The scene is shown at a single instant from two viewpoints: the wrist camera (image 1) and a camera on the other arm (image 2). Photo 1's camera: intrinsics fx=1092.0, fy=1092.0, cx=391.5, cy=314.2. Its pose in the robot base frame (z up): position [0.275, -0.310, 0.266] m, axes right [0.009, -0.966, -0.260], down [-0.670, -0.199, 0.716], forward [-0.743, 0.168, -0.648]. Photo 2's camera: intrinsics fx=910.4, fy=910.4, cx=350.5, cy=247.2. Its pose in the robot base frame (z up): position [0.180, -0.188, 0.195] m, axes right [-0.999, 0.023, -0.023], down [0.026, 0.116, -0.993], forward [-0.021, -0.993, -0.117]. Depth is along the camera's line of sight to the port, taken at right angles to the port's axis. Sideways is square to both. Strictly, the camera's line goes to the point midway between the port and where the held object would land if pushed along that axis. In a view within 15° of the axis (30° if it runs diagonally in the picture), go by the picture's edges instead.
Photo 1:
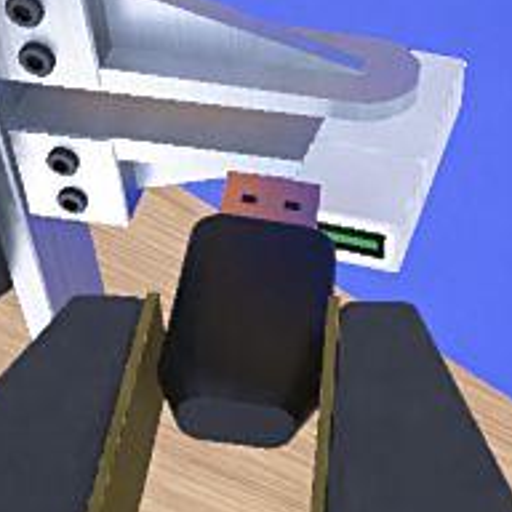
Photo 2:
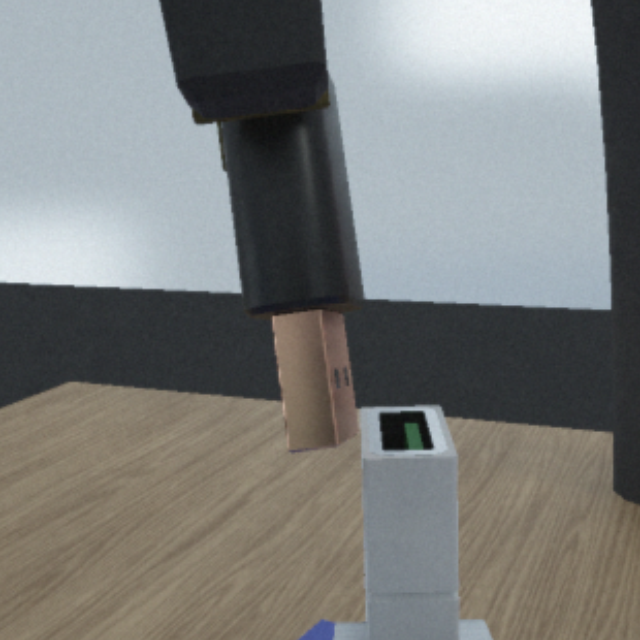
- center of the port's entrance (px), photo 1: [340, 237]
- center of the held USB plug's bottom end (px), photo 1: [273, 190]
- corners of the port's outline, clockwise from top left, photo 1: [295, 214], [386, 233], [385, 260], [296, 241]
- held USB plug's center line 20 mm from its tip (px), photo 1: [256, 291]
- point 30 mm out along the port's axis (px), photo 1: [265, 411]
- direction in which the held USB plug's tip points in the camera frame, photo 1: [0.01, -0.67, 0.75]
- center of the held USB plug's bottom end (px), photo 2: [326, 443]
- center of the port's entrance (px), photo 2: [404, 430]
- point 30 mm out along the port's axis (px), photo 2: [398, 129]
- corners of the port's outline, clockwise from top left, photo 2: [378, 412], [424, 411], [435, 450], [382, 451]
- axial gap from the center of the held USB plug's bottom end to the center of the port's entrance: 1.7 mm
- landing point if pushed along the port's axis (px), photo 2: [326, 461]
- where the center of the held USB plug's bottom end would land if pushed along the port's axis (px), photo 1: [277, 181]
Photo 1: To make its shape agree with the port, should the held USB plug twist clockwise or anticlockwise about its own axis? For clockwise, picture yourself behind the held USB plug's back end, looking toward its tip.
anticlockwise
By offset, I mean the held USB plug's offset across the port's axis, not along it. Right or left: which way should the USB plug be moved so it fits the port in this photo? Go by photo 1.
right
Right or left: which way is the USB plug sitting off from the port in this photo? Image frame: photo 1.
left
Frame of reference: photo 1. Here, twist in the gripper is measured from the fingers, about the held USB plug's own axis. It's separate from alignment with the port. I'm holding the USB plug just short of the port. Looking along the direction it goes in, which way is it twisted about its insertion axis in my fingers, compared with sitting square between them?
Clockwise
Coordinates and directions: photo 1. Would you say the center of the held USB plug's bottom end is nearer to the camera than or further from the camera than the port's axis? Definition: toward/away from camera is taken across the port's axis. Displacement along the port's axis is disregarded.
nearer
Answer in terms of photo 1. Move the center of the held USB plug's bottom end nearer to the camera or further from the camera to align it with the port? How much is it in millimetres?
4.3 mm further
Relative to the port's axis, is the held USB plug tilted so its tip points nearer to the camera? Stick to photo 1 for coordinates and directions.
no
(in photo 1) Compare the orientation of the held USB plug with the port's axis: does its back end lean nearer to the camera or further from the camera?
nearer
